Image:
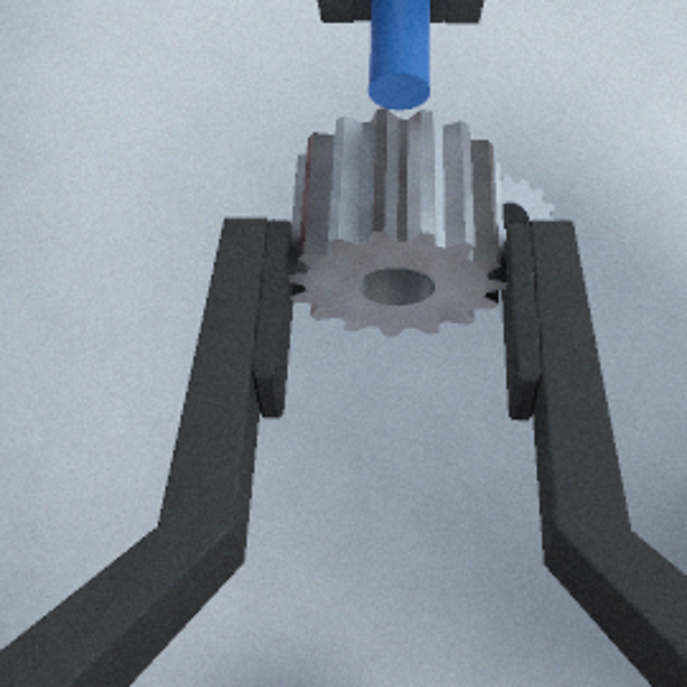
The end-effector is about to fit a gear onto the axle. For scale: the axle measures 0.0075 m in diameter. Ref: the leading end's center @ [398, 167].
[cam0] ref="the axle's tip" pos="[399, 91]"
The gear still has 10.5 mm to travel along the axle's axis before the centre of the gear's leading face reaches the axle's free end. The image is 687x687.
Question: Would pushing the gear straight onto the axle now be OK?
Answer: Yes. It's lined up and straight, so slide it straight on.
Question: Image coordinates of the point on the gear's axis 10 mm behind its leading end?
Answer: [397, 249]
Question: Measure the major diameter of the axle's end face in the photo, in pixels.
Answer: 62 px
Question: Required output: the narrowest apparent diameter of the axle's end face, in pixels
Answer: 37 px
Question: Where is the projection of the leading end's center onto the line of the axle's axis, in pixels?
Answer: [398, 167]
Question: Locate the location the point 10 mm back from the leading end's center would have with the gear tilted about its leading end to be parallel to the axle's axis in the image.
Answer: [397, 249]
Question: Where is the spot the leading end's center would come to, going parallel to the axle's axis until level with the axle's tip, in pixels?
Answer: [399, 91]
